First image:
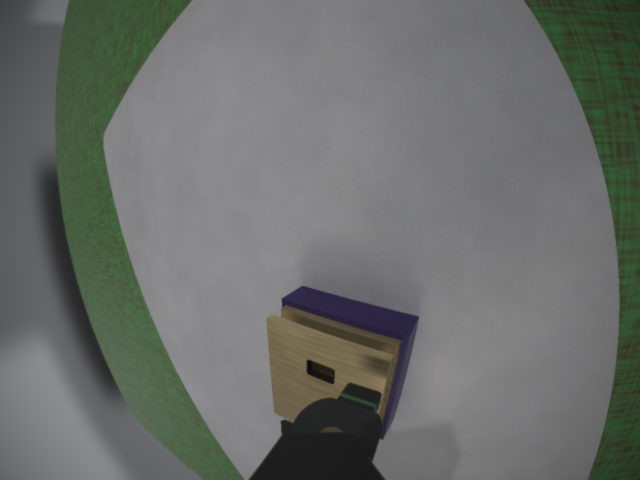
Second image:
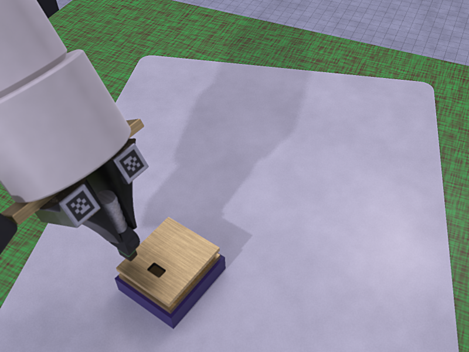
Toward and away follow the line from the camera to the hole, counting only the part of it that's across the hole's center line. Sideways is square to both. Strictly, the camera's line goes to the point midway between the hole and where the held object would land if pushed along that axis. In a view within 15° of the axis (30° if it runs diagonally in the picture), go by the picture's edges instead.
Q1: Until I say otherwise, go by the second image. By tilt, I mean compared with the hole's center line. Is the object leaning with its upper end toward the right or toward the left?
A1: Its upper end is leaning toward the left.
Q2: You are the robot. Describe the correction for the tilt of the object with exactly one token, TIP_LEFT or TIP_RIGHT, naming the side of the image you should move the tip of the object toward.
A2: TIP_LEFT
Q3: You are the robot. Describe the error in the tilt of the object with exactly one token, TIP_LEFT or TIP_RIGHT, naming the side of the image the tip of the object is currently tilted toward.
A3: TIP_RIGHT
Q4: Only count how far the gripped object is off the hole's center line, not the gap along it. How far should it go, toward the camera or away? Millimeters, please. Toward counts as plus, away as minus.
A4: +13.0 mm
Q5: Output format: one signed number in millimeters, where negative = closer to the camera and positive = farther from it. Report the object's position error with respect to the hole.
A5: 13.0
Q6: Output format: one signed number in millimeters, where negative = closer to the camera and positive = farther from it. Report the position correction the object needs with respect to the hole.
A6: -13.0
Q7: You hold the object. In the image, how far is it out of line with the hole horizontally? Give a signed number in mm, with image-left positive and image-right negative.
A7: +14.5 mm
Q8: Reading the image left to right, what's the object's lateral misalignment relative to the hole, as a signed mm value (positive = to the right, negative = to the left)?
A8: -14.5 mm
